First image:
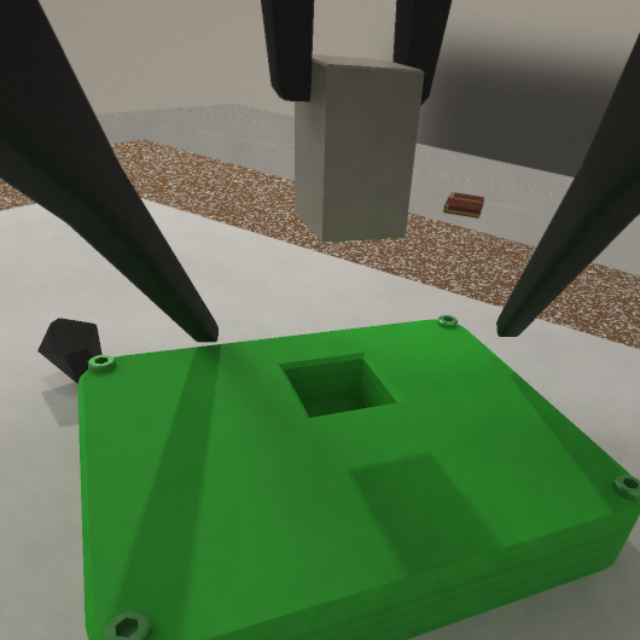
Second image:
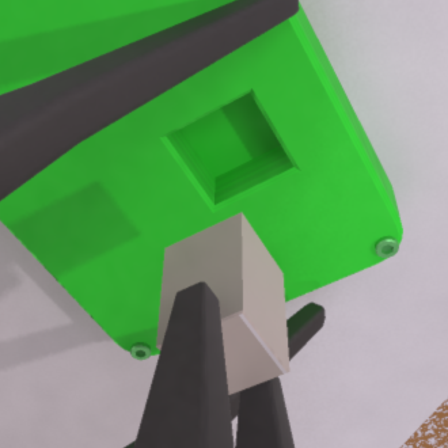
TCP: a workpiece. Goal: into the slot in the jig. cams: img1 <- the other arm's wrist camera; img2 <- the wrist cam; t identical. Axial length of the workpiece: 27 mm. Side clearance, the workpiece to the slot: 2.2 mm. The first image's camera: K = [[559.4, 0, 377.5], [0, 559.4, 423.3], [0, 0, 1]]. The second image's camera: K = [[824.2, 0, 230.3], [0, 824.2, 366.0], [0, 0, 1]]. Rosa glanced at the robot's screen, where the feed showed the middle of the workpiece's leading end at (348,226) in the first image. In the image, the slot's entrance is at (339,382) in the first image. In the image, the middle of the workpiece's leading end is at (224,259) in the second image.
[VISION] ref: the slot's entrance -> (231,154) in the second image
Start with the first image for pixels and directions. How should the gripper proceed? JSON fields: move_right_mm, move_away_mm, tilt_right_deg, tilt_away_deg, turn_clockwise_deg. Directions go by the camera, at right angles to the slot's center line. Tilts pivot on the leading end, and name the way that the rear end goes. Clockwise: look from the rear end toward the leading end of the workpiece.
{"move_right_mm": 0.0, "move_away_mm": 1.4, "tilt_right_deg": 0, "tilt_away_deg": 0, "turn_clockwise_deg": 0}
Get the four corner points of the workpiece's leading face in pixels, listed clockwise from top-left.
(294,214), (370,211), (405,238), (321,243)
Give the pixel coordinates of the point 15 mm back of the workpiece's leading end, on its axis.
(353,140)
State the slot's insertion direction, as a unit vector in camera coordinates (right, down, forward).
[-0.09, 0.80, 0.59]
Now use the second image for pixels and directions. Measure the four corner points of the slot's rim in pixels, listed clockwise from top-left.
(166,139), (249,94), (294,169), (214,207)
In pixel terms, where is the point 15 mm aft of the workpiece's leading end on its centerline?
(224,313)
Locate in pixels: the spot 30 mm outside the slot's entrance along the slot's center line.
(231,238)
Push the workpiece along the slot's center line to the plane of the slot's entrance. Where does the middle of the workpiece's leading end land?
(225,155)
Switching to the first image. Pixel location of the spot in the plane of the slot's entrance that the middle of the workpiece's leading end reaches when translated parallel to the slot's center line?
(339,385)
